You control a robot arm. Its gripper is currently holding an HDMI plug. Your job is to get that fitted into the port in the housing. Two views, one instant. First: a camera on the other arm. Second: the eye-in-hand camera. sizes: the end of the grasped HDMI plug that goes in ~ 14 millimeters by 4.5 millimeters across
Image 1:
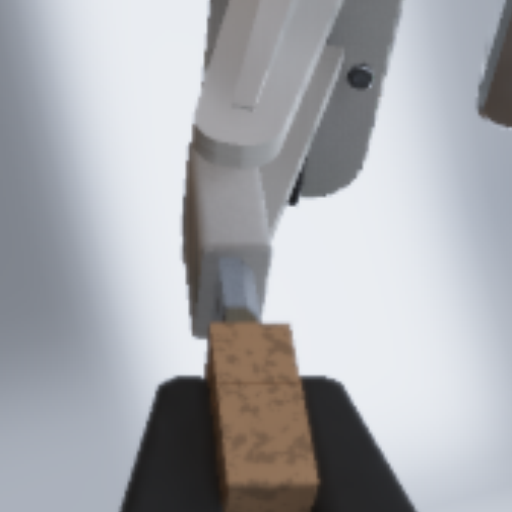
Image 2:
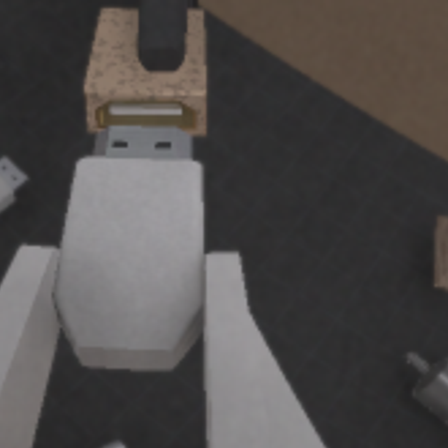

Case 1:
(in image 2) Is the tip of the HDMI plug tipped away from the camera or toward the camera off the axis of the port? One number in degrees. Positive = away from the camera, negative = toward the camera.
0
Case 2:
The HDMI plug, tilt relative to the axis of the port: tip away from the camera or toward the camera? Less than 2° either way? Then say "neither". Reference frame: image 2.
neither
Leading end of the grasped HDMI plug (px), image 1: (237, 346)
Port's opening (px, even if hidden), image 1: (241, 374)
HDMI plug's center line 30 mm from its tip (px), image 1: (217, 193)
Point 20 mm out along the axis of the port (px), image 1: (226, 264)
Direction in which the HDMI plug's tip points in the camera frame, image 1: [0.00, 0.75, -0.67]
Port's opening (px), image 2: (145, 115)
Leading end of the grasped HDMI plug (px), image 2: (143, 135)
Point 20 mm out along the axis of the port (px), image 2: (137, 212)
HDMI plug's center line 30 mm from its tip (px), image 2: (130, 305)
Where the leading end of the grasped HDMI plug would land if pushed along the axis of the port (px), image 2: (145, 115)
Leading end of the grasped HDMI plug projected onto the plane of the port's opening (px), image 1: (241, 374)
